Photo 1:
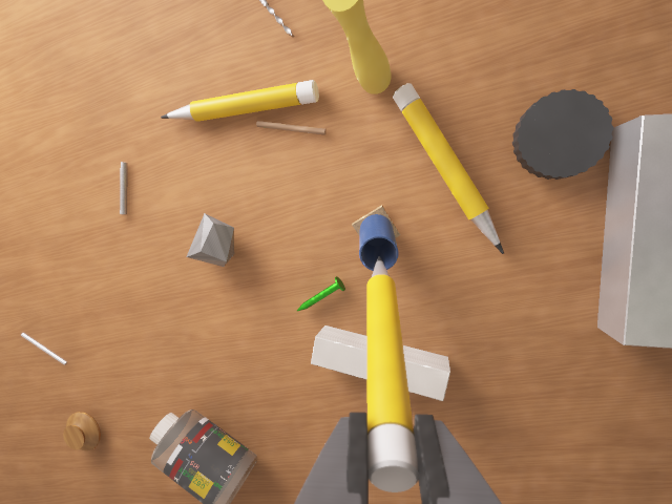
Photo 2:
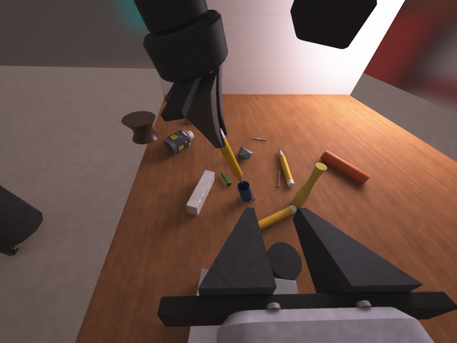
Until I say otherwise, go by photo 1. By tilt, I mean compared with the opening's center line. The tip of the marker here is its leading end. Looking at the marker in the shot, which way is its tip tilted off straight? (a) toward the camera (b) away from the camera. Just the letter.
a
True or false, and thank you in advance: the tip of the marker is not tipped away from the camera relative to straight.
True
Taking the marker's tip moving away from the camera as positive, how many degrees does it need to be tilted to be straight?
6°
